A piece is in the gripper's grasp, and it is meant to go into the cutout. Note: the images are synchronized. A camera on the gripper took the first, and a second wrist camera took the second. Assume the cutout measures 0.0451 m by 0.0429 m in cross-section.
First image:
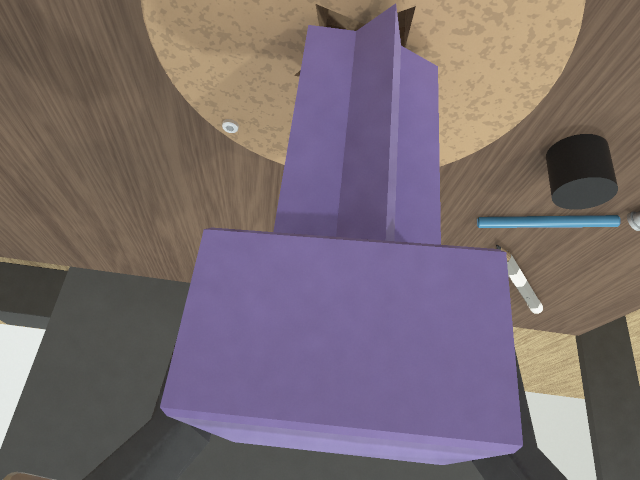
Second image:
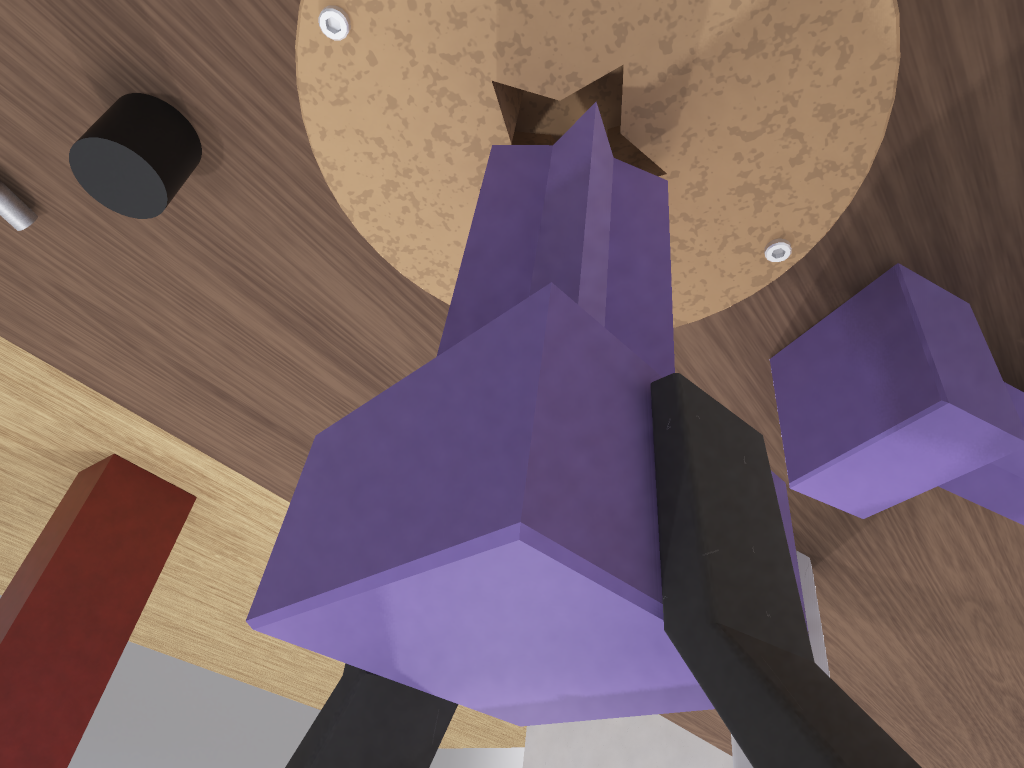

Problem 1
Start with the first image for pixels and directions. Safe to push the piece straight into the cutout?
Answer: No. Roll the piece 17° clockwise, as seen from its tail end. Move the piece 1.3 mm left and 4.7 mm away from the camera. Then push it straight in.
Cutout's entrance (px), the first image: (362, 60)
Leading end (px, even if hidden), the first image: (367, 60)
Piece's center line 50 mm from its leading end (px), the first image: (355, 201)
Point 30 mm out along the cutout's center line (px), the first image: (356, 135)
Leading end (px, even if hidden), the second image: (574, 184)
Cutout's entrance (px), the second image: (567, 154)
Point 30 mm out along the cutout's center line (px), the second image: (556, 237)
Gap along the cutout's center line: 5.1 mm
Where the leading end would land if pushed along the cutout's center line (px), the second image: (575, 171)
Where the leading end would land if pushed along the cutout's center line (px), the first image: (368, 48)
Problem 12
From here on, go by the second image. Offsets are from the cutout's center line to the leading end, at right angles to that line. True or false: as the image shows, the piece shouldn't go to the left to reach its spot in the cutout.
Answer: False
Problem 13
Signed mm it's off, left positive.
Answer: -2.5 mm
